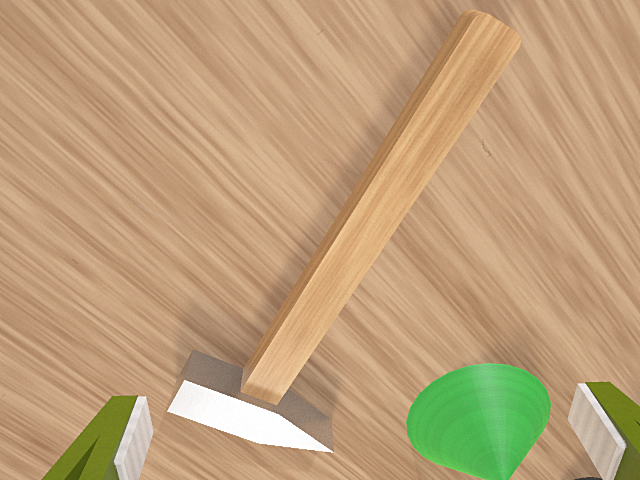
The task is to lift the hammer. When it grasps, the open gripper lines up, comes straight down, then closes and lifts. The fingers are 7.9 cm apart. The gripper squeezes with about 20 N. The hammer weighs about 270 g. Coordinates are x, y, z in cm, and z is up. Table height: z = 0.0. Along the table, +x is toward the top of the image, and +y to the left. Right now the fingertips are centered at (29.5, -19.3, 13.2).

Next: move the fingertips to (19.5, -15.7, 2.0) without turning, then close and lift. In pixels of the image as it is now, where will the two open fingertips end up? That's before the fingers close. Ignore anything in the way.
(164, 390) and (336, 385)

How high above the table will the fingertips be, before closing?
2.0 cm

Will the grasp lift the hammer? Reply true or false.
false

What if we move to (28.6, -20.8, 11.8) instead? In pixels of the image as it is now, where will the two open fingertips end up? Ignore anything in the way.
(241, 393) and (597, 382)

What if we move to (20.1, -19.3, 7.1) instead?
(229, 473) and (441, 466)

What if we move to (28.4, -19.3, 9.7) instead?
(191, 339) and (500, 331)
